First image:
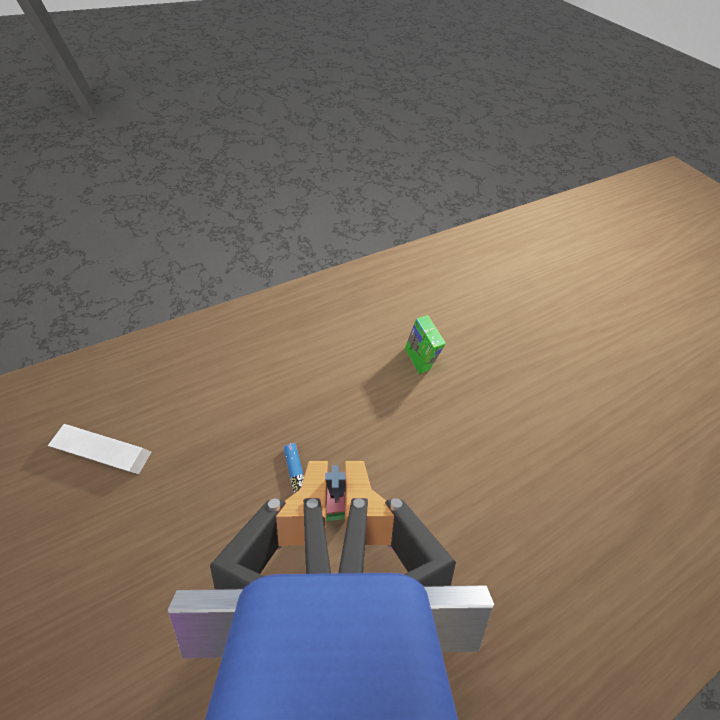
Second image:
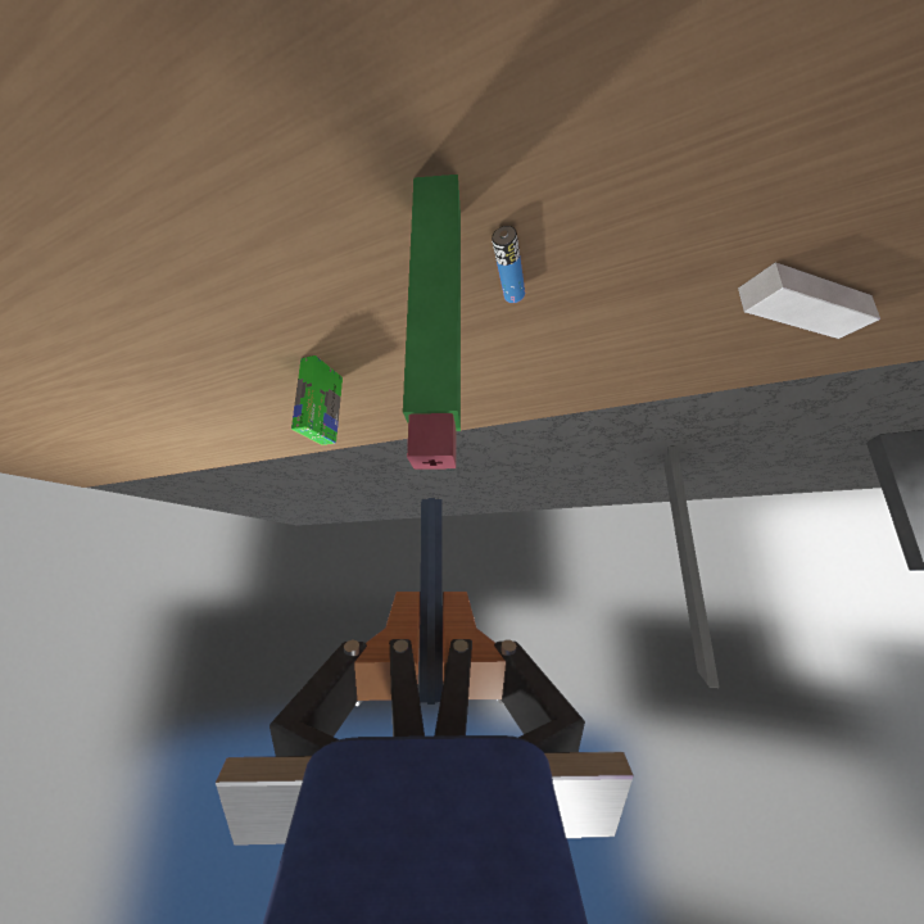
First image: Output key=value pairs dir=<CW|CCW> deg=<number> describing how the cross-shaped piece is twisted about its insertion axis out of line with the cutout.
dir=CW deg=7
